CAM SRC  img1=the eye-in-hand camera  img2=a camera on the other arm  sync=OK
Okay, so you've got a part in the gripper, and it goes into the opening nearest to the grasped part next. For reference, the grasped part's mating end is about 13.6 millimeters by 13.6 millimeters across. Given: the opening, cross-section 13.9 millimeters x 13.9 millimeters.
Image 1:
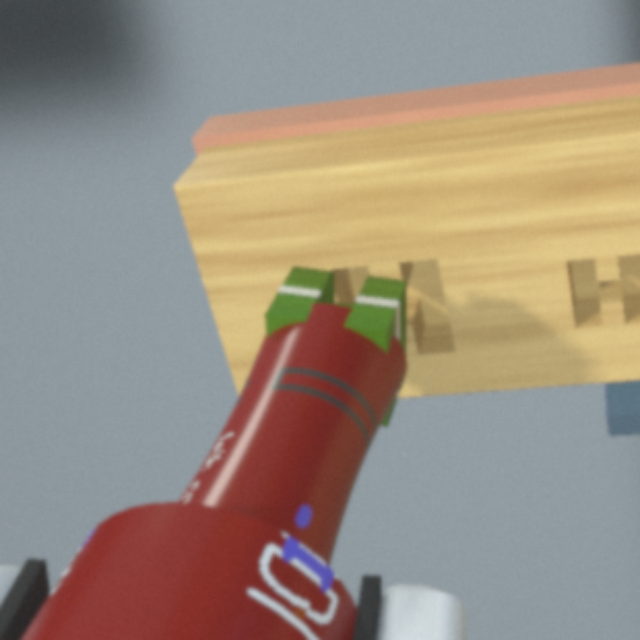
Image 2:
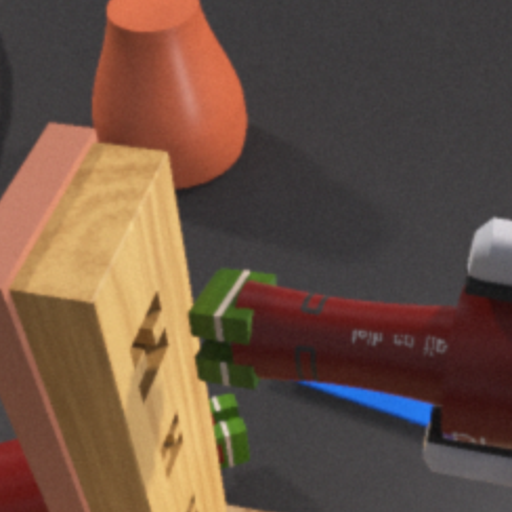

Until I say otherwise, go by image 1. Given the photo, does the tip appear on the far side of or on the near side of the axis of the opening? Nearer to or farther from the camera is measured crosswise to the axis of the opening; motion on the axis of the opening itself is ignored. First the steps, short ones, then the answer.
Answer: Image 1: tip at [352, 318], opening at [393, 311]
Image 2: tip at [207, 324], opening at [150, 347]
Let g be the gap along the axis, d the offset away from image 1's camera, and s the offset to the right in image 1
s ≈ -4.6 mm
In image 1 it looks 2.2 mm out along the axis: 0.54 g + 0.84 d + 0.03 s = 2.2
In image 2 it looks 8.8 mm out along the axis: 0.95 g - 0.3 d + 0.13 s = 8.8
Solving: g = 9.0 mm, d = -3.0 mm
So: near side

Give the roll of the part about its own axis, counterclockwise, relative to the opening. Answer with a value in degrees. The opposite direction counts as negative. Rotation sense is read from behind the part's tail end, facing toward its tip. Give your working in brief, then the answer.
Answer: Across its tip, its midline runs from [300, 311] to [405, 325]
Matched to the opening, that would run from [301, 320] to [404, 316]
So it's rolled about 12° clockwise
So: -12

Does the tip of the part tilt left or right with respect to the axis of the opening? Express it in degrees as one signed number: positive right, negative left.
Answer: +3

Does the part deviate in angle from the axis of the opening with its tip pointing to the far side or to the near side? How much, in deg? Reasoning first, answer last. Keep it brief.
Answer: If it were straight, the part would be seen about 34° from end-on
It's seen about 39° from end-on
Its tail end leans 39 - 34 = 5° to the far side, so its tip points to the near side
So: near side, 5°

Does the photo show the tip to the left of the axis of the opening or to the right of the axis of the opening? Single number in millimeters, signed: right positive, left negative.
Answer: -4.6

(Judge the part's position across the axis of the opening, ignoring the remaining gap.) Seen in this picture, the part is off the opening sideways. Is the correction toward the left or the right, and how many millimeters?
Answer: Toward the right, 4.6 mm

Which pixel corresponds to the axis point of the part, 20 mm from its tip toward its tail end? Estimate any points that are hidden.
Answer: [300, 431]

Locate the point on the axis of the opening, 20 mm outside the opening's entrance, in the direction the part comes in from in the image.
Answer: [365, 405]

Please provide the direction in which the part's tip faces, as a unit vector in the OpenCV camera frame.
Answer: [0.18, -0.51, 0.84]

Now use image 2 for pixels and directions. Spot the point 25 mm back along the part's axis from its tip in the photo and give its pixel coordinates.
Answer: [351, 344]

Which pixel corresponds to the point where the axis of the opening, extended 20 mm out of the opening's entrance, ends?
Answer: [264, 366]

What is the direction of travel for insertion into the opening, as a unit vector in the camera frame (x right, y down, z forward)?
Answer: [-0.97, -0.18, 0.19]

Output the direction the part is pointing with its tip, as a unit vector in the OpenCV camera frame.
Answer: [-0.94, -0.17, 0.29]

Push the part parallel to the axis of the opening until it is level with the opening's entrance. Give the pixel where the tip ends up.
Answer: [157, 316]

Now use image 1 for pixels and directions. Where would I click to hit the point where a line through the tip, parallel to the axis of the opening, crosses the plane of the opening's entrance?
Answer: [365, 280]

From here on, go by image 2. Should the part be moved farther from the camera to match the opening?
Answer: No

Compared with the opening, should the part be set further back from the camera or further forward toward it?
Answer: Further forward
